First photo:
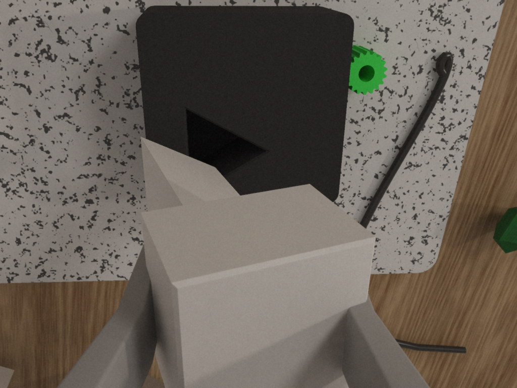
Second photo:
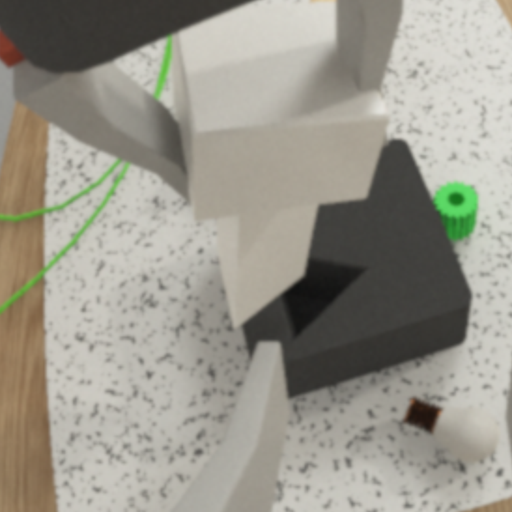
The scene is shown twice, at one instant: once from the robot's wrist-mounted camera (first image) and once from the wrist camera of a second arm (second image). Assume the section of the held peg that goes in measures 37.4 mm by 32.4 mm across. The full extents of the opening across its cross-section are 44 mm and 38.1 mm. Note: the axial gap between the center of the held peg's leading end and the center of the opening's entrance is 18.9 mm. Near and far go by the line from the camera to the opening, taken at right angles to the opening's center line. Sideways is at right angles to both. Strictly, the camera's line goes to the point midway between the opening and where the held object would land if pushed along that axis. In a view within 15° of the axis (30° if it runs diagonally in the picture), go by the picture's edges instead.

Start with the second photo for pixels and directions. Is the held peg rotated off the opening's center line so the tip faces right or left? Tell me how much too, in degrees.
left, 15.0 degrees
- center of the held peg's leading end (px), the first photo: (168, 173)
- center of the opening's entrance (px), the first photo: (214, 153)
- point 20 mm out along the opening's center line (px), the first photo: (217, 168)
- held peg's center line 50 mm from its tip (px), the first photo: (201, 225)
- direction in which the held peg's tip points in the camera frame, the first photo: [-0.39, -0.40, 0.83]
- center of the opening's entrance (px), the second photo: (308, 285)
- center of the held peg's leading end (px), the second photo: (251, 283)
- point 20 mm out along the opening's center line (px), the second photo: (301, 262)
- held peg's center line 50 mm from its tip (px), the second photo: (258, 206)
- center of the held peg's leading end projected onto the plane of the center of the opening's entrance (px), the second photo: (261, 304)
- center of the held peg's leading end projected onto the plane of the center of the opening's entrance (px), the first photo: (170, 158)
